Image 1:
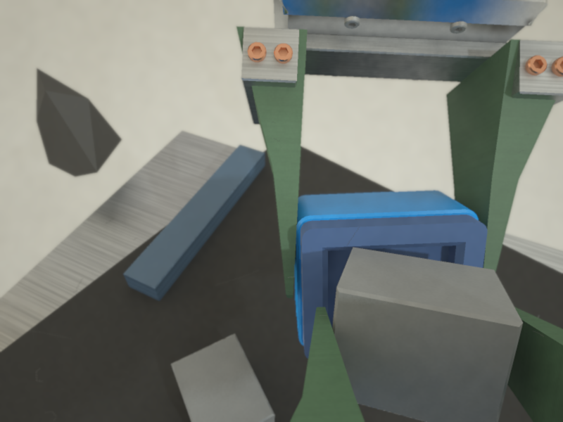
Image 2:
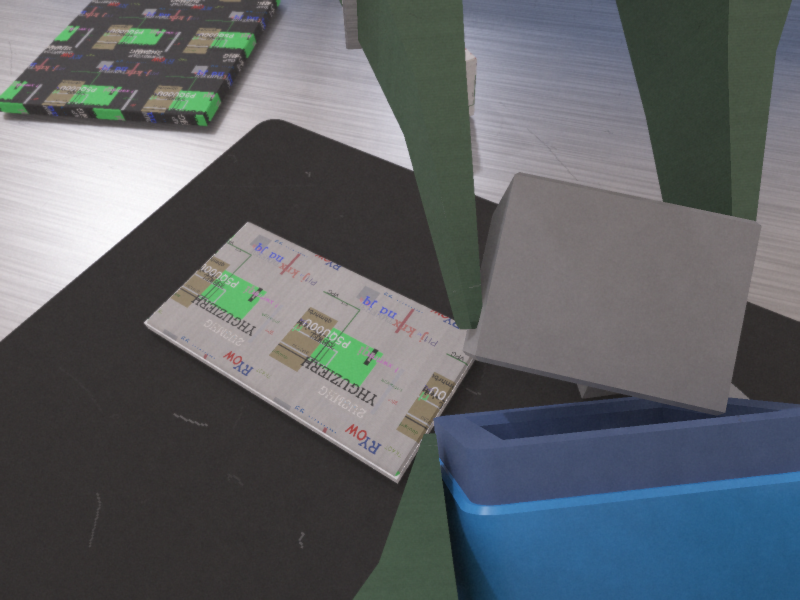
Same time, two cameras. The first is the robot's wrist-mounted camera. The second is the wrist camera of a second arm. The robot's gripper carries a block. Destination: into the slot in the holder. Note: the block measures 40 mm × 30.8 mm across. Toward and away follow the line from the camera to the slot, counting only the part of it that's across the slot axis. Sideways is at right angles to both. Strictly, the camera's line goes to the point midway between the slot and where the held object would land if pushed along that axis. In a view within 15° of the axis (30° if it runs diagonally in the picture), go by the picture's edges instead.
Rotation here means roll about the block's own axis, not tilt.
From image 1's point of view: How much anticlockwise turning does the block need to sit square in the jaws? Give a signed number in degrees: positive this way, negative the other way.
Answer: +6
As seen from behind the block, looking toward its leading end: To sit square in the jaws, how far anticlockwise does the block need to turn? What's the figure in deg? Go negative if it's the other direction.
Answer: +6
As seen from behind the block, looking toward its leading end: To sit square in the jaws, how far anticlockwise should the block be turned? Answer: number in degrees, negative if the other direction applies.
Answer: +6
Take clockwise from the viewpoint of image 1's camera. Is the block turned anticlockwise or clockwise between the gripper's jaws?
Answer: clockwise
